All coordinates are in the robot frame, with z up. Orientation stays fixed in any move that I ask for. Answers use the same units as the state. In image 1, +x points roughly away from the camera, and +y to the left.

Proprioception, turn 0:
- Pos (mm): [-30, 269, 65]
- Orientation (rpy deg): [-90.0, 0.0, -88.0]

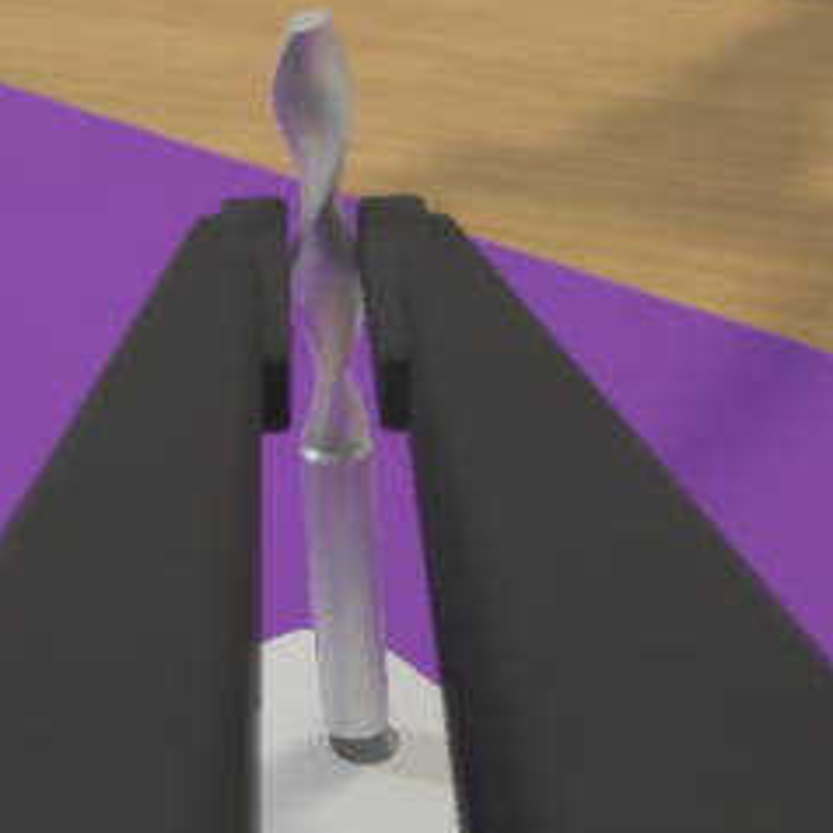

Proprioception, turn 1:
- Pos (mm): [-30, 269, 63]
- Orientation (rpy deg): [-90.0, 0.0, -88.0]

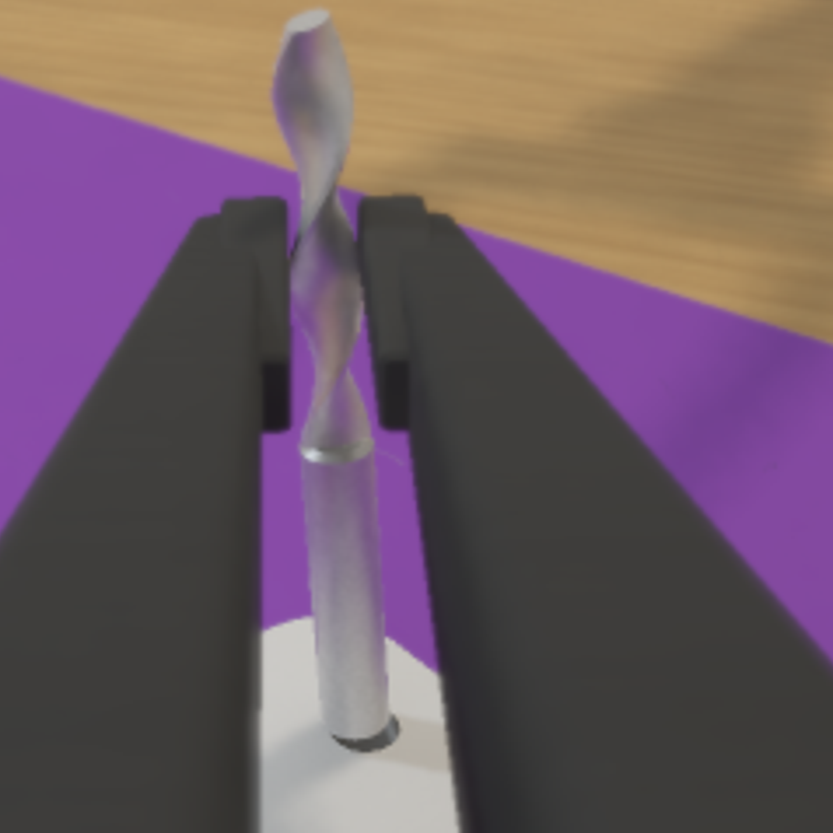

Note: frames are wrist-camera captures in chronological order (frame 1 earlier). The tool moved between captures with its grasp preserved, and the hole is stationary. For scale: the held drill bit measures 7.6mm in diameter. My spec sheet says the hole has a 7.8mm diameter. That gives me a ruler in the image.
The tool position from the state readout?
[-30, 269, 63]
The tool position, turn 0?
[-30, 269, 65]
